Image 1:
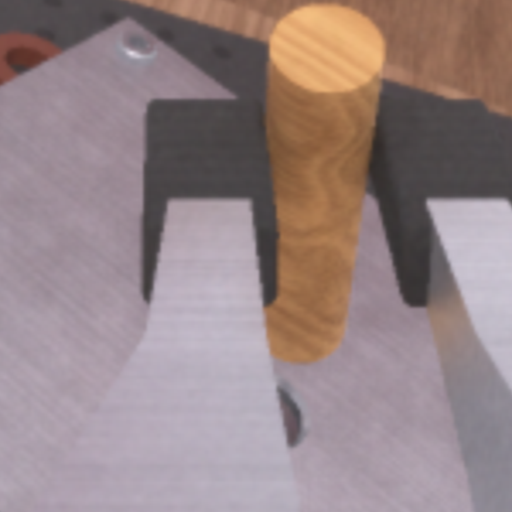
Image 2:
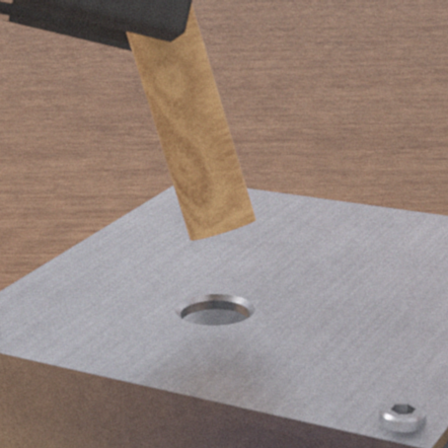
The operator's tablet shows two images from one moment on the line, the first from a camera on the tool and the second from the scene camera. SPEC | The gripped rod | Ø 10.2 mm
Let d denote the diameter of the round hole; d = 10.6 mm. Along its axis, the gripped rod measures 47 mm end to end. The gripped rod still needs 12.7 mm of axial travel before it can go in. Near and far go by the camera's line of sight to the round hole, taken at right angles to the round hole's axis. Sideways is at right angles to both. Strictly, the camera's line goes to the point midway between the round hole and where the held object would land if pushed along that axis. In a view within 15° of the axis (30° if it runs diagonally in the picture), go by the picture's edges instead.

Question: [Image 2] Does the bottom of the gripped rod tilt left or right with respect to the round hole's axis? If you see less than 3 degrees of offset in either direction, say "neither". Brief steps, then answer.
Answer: Bottom at (223, 230)
20 mm back along its center line: (183, 99)
If it were straight, that would be at (222, 97)
The difference has a component of 38.7 px left
At about 6.95 px/mm, that's 38.7 / 6.95 = 5.6 mm
Its top leans asin(5.6 / 20) = 16° that way, so its bottom points right
Final answer: Right
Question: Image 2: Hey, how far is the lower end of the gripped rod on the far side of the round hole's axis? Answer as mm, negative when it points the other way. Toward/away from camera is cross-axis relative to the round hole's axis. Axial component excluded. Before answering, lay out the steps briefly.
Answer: Image 2: bottom at (223, 230), round hole at (215, 309)
Image 1: bottom at (298, 322), round hole at (260, 407)
Let g be the gap along the axis, d the offset away from image 2's camera, and s the offset to the right in image 2
s ≈ 1.3 mm
In image 2 it looks 11.8 mm out along the axis: 0.92 g + 0.4 d = 11.8
In image 1 it looks -0.5 mm across the axis (right is positive): -0.98 d - 0.2 s = -0.5
Solving: g = 12.7 mm, d = 0.2 mm
Final answer: 0.2
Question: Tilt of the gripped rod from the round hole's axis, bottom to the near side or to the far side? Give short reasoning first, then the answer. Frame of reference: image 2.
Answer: If it were straight, the gripped rod would be seen about 70° from end-on
It's seen about 85° from end-on
Its top leans 85 - 70 = 15° to the far side, so its bottom points to the near side
Final answer: Near side
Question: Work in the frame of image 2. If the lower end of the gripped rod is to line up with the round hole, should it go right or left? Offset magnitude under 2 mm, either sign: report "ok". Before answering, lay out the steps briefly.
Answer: Bottom at (223, 230), round hole at (215, 309)
Gap along the axis ≈ 12.7 mm
Pushed straight in, it lands at (223, 308)
Its miss has a component of 8.6 px right
Scale that way ≈ 6.57 px/mm
Offset = 8.6 / 6.57 = 1.3 mm
Final answer: ok
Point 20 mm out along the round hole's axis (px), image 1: (322, 285)
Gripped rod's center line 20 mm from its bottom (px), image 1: (309, 218)
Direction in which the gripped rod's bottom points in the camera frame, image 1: [0.00, 0.64, 0.77]
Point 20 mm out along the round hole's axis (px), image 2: (213, 183)
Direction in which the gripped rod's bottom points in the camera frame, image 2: [0.30, 0.94, 0.15]
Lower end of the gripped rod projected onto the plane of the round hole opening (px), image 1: (260, 398)
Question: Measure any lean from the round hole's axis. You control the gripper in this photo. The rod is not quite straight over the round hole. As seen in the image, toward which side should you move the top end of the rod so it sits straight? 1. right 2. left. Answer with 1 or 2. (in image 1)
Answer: 1
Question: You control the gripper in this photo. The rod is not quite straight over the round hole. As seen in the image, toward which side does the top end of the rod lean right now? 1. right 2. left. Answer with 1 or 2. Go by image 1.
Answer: 2
